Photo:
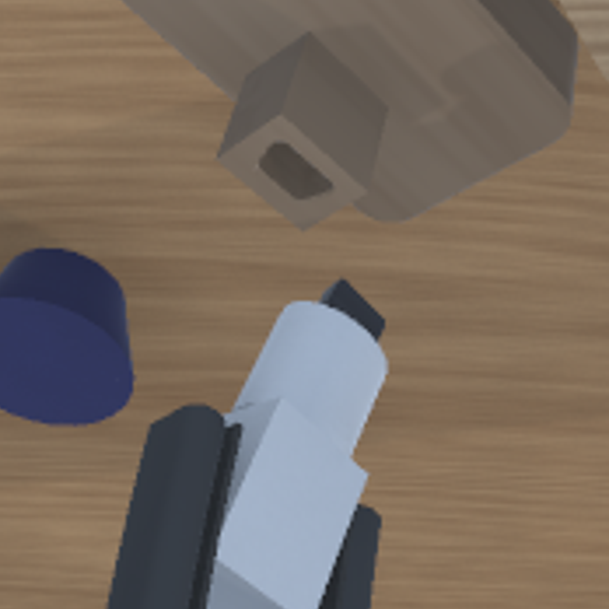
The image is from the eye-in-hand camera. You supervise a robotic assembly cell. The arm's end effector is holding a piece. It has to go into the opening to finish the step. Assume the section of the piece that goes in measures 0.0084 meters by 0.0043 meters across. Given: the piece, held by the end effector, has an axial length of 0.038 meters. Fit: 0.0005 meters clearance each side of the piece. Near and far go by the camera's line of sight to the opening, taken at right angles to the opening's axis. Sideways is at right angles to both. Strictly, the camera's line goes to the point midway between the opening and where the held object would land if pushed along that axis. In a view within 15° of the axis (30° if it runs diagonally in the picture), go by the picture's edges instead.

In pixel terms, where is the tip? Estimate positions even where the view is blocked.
(353, 304)
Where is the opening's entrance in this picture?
(291, 175)
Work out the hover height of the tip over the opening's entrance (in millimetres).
11.3 mm
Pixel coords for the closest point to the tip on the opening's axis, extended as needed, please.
(272, 247)
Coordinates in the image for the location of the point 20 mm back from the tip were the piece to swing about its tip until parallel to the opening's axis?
(329, 451)
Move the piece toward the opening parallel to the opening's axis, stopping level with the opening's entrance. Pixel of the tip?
(367, 232)
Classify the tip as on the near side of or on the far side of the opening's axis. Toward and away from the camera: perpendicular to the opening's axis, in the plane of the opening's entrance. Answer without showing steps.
Far side
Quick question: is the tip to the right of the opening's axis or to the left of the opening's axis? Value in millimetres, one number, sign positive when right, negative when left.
10.6
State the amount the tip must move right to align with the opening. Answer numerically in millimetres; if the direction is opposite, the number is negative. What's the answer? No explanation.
-10.6
